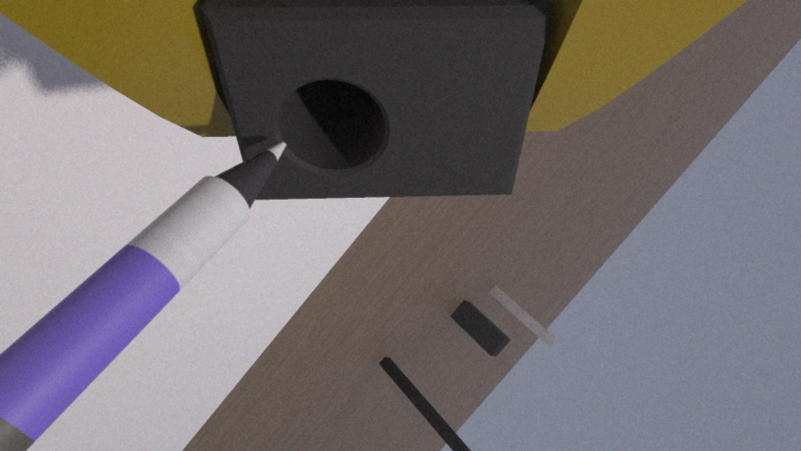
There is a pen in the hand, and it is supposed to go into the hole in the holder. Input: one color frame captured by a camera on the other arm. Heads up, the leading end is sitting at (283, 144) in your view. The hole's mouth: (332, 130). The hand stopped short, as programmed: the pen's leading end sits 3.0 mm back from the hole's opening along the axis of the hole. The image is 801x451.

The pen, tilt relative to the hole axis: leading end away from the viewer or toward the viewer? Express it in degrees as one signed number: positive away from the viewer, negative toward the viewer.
-9
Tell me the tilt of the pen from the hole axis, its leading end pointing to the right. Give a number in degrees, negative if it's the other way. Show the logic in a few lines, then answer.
Leading end at (283, 144)
30 mm back along its center line: (101, 317)
If it were straight, that would be at (240, 340)
The difference has a component of 153.3 px to the left
At about 11.62 px/mm, that's 153.3 / 11.62 = 13.2 mm
Its rear end leans asin(13.2 / 30) = 26° that way, so its leading end points to the right
So: 26
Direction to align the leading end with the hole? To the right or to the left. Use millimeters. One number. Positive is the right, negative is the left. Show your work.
Leading end at (283, 144), hole at (332, 130)
Gap along the axis ≈ 3.0 mm
Pushed straight in, it lands at (286, 131)
Its miss has a component of 45.1 px to the left
Scale that way ≈ 7.45 px/mm
Offset = 45.1 / 7.45 = 6.1 mm
So: 6.1
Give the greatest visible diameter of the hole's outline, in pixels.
108 px
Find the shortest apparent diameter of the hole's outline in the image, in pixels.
89 px
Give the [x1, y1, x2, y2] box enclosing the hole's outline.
[278, 82, 384, 172]
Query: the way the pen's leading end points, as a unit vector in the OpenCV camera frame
[0.42, -0.65, 0.63]
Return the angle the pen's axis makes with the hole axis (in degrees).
27°
